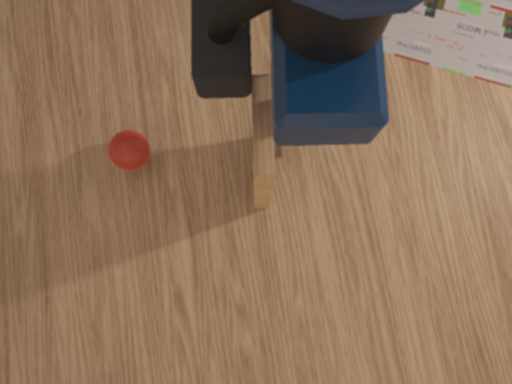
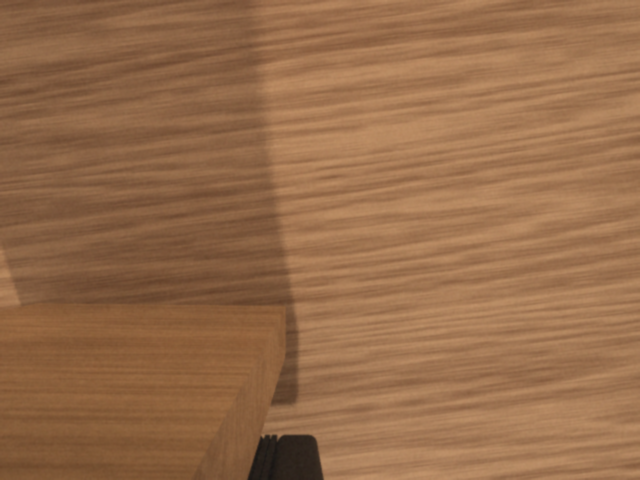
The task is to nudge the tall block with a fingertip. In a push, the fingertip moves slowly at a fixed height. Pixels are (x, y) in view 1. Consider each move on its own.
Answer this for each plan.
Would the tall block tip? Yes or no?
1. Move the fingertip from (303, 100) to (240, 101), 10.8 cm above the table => Yes
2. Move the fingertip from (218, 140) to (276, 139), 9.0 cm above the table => Yes
